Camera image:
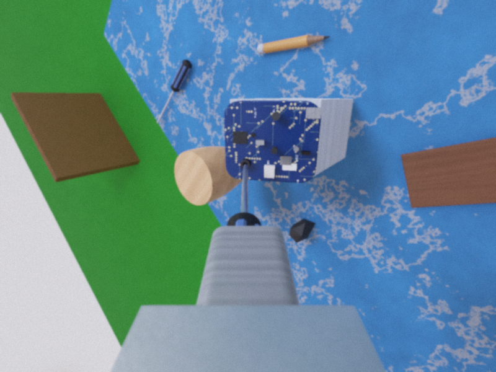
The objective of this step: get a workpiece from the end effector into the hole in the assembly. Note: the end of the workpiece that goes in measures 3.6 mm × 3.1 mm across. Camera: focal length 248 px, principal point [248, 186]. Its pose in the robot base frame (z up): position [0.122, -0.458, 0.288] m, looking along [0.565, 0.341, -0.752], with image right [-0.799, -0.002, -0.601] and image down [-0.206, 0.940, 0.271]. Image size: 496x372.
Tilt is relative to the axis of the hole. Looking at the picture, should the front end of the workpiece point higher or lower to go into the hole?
lower

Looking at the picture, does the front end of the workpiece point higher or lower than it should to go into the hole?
higher

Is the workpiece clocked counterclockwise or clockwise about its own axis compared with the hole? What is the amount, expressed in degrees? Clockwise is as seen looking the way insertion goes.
Hard to tell from this view: probably between 28 degrees clockwise and 23 degrees counterclockwise. A closer look or another angle would help.

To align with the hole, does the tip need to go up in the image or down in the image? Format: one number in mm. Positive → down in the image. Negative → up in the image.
1

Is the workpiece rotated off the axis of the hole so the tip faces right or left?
left

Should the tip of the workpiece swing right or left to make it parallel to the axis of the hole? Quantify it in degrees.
right, 10 degrees

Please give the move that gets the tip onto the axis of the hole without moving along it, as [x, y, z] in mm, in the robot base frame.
[1.9, 1.2, 1.0]

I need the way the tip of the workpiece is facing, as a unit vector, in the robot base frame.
[0.60, -0.05, -0.80]

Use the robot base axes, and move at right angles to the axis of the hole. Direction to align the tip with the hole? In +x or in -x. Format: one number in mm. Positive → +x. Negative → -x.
2

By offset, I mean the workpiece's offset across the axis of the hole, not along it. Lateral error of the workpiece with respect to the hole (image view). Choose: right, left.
Right

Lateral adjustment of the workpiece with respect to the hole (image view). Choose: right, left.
Left

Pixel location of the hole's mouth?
[245, 164]

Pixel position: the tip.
[245, 166]

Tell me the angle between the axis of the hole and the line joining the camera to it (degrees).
19 degrees

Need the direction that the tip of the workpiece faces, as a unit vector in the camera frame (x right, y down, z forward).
[0.00, -0.39, 0.92]

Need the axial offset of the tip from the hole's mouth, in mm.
9 mm

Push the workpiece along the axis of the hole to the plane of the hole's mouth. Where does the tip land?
[247, 163]
